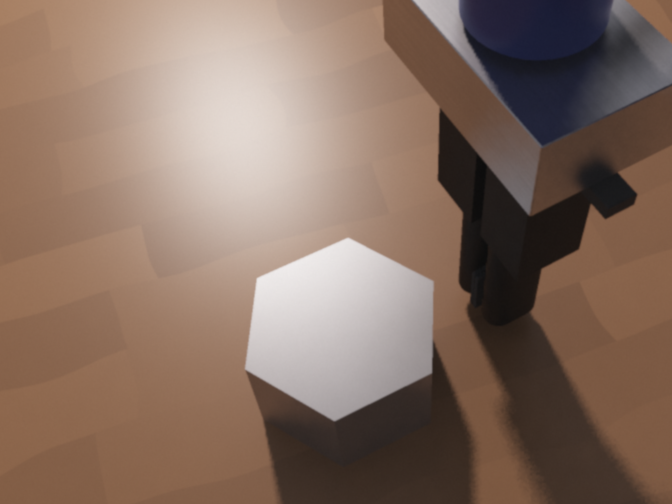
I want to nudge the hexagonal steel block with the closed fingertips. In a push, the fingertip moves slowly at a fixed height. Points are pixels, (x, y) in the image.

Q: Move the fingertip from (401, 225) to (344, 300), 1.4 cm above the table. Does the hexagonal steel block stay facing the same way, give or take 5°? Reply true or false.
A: false
